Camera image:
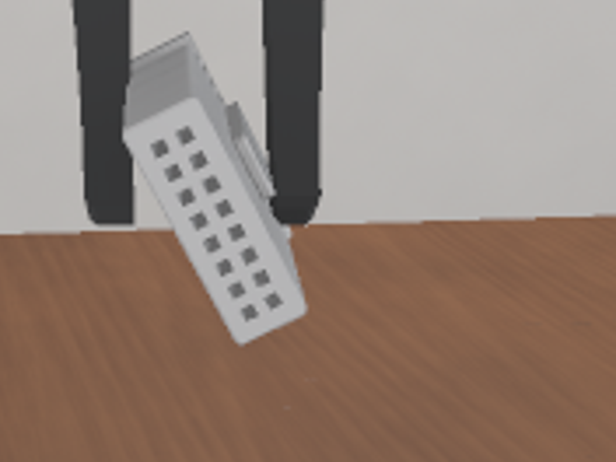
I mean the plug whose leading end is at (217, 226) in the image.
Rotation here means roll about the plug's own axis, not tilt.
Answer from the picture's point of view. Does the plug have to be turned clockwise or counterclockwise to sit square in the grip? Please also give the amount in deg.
clockwise, 27 degrees
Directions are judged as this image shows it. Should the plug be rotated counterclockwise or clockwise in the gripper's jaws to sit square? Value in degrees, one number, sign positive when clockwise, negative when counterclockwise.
27
